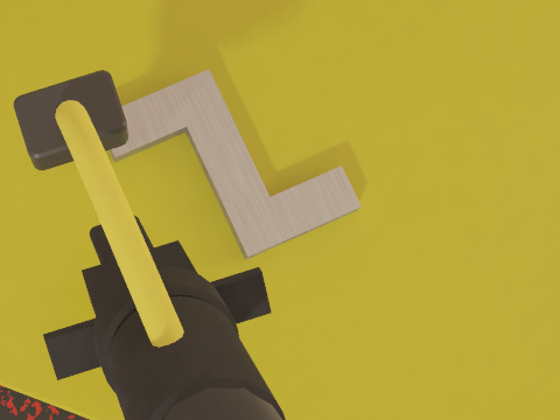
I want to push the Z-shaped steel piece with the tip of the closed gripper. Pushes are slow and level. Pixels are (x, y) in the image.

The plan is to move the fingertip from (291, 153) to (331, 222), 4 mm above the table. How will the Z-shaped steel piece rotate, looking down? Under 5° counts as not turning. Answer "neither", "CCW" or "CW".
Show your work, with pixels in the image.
In the image, it goes mostly down.
The center of mass is at (227, 164).
The push's line passes right of the center of mass.
Pushing down, right of the center of mass, turns it clockwise.
Answer: CW
